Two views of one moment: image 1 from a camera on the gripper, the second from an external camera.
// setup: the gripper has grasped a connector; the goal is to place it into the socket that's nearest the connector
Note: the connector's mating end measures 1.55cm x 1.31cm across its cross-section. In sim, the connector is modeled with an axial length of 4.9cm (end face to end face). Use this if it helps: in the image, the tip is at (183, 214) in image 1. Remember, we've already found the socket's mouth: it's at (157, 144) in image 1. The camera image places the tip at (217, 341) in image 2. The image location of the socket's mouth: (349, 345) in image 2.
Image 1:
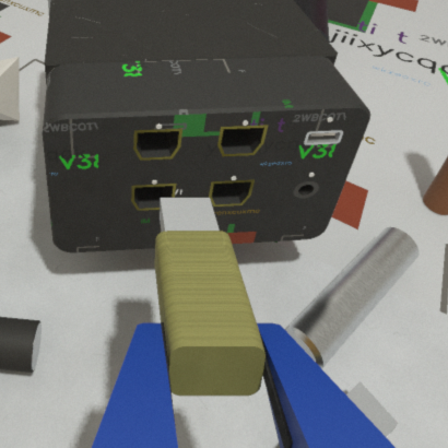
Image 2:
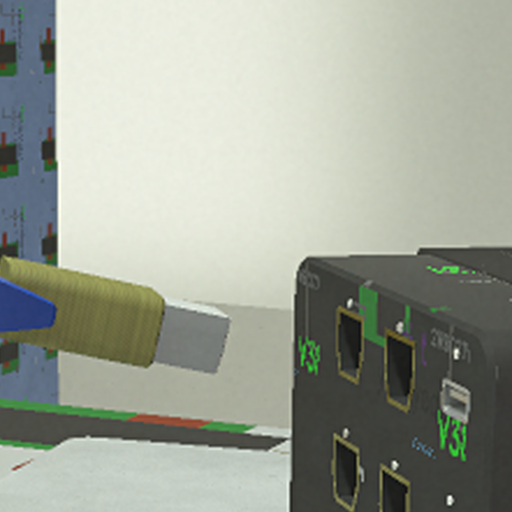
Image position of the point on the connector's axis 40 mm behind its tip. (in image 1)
(208, 333)
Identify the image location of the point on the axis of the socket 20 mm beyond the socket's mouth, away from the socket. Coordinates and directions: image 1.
(165, 187)
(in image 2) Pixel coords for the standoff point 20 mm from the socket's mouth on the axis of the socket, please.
(266, 347)
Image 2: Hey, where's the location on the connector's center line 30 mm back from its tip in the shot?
(85, 314)
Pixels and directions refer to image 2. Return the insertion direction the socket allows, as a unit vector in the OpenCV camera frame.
[0.94, -0.06, 0.35]
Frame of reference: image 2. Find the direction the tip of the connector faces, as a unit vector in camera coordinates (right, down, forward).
[0.93, 0.17, 0.34]
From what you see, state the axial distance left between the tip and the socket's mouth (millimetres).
32.4 mm
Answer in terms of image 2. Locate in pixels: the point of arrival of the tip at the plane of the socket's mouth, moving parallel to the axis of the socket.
(355, 338)
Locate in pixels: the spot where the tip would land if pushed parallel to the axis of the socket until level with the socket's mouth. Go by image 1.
(167, 140)
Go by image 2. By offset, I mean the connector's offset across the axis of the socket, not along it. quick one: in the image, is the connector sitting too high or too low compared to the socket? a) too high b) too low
a
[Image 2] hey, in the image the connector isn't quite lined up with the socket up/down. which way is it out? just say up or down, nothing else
up
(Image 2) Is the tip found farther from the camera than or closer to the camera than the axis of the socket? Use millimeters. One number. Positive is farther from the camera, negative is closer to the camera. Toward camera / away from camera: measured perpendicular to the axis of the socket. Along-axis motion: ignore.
-3.9
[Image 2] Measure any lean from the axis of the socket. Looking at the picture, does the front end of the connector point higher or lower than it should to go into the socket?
lower
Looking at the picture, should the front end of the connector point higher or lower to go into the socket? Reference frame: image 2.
higher
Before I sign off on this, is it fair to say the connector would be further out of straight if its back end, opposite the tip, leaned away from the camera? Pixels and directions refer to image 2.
Yes
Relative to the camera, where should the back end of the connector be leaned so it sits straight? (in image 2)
Toward the camera
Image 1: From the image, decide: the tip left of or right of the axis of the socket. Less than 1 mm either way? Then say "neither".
right
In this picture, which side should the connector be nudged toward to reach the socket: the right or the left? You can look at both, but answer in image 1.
It should be nudged toward the left.
